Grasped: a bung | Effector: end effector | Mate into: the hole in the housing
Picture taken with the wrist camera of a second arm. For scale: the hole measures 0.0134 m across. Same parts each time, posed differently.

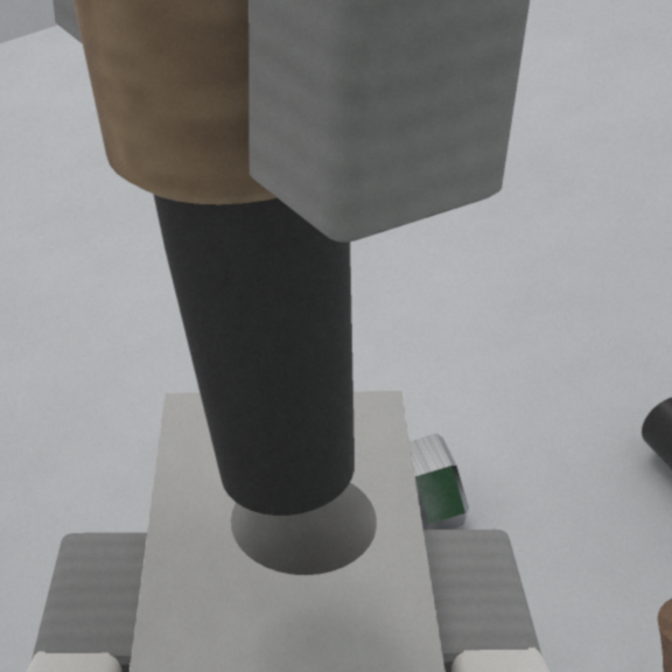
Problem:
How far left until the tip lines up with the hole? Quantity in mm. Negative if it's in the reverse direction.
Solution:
-1
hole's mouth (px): [303, 519]
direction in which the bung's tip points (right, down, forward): [0.11, 0.81, 0.57]

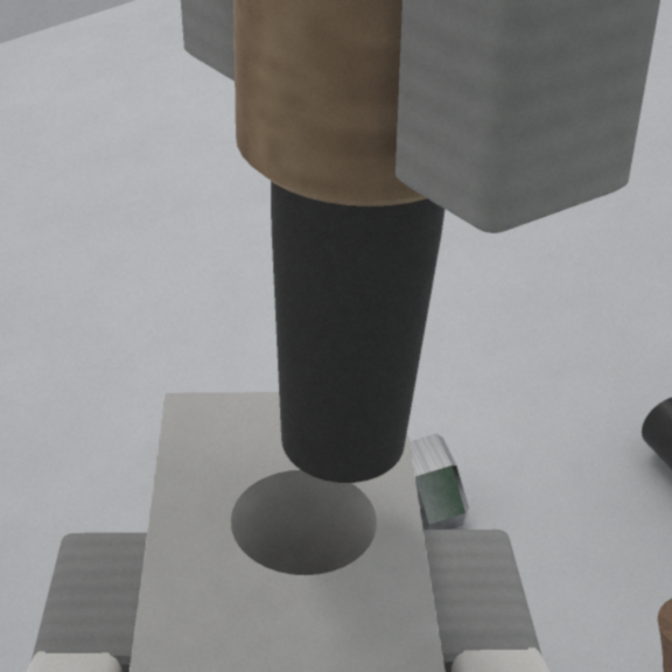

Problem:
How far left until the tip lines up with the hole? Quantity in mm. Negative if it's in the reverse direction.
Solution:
3
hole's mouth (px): [303, 519]
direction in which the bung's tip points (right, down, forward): [-0.01, 0.79, 0.61]

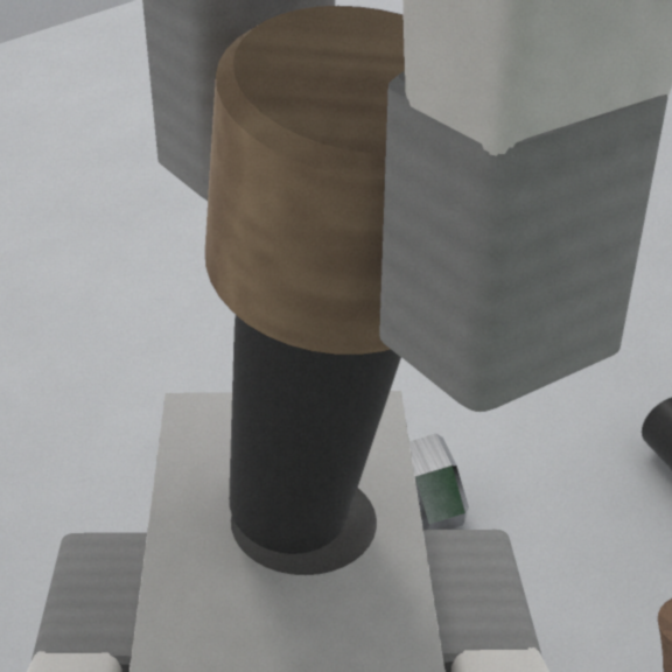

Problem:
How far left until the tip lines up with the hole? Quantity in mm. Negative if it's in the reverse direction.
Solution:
-1
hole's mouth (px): [303, 519]
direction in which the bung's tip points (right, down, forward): [-0.09, 0.69, 0.72]

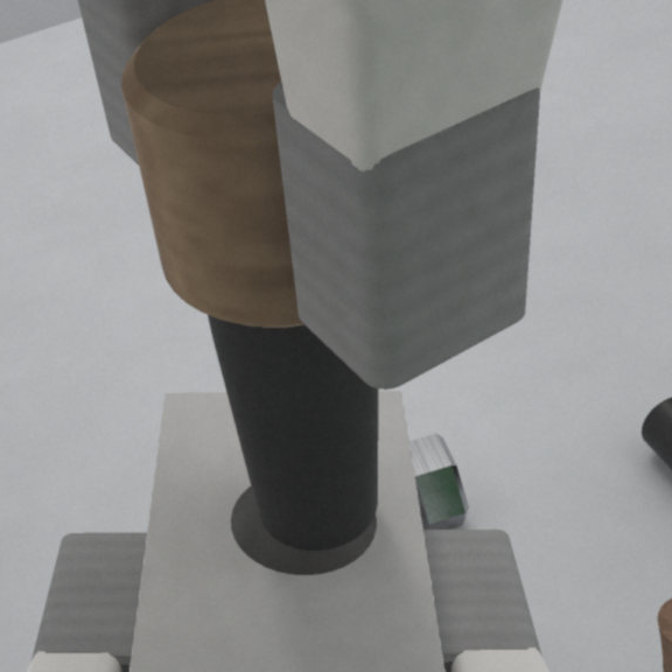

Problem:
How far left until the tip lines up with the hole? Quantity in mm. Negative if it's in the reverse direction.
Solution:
1
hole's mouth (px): [303, 519]
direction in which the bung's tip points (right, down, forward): [0.11, 0.74, 0.67]

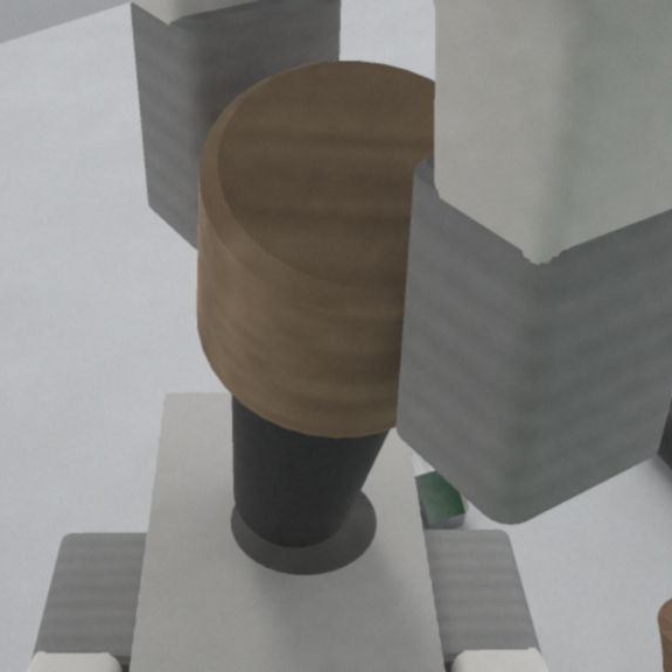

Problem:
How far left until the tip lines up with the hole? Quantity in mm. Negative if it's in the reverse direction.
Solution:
-1
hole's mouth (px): [303, 519]
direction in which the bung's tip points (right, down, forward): [-0.07, 0.52, 0.85]

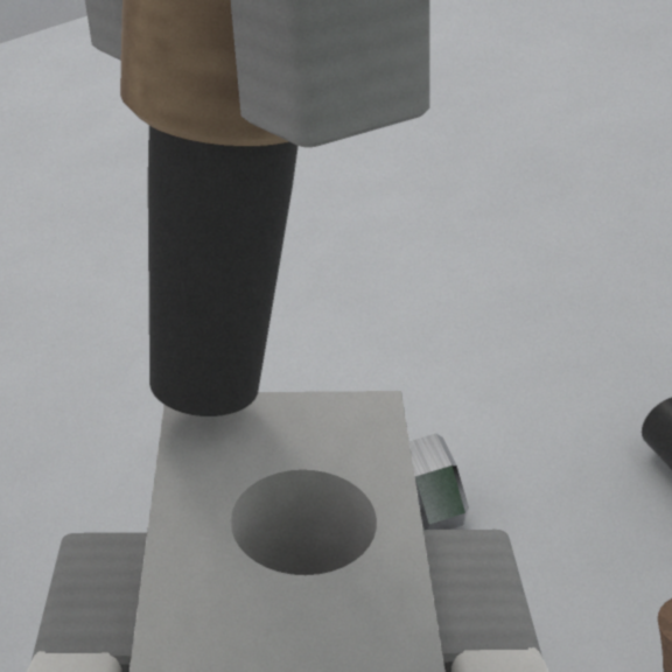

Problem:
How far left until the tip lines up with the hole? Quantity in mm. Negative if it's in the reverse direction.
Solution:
-9
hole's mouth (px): [303, 519]
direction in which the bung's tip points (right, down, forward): [-0.10, 0.85, 0.52]

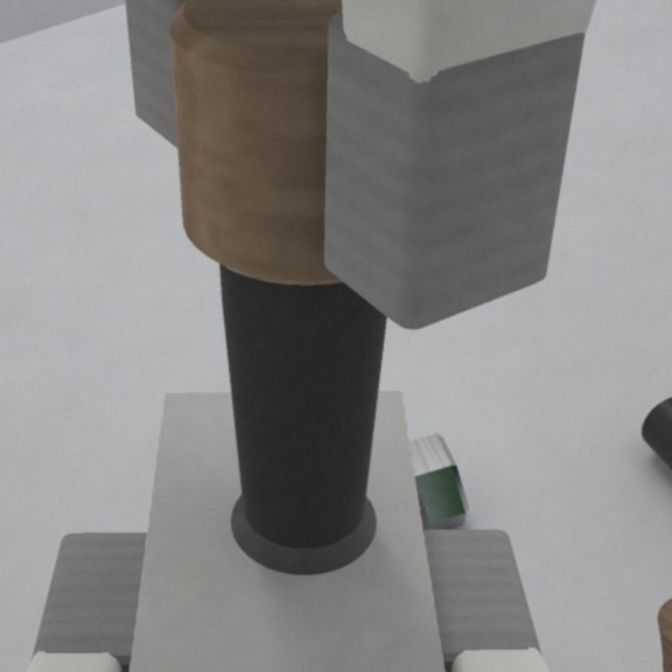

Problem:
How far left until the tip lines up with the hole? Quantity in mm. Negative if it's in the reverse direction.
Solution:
0
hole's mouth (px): [303, 519]
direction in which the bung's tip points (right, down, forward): [0.01, 0.81, 0.58]

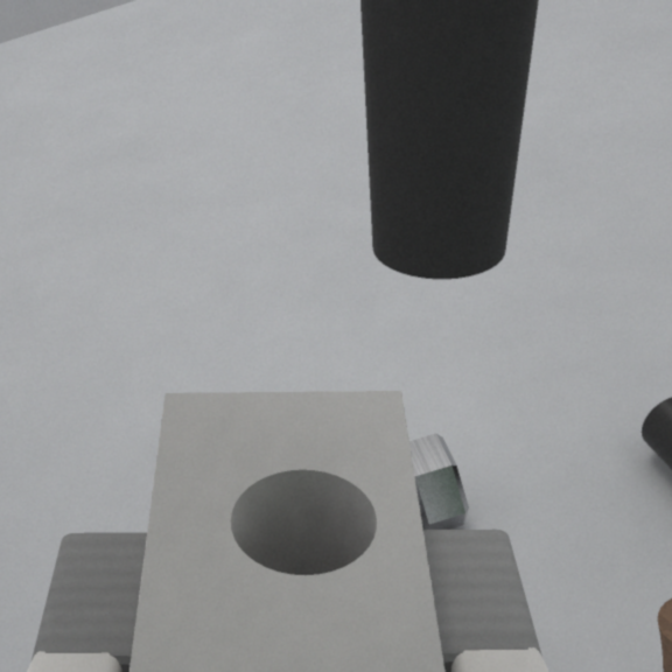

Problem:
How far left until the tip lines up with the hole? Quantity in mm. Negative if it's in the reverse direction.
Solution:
11
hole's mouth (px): [303, 519]
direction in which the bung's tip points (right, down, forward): [0.05, 0.84, 0.54]
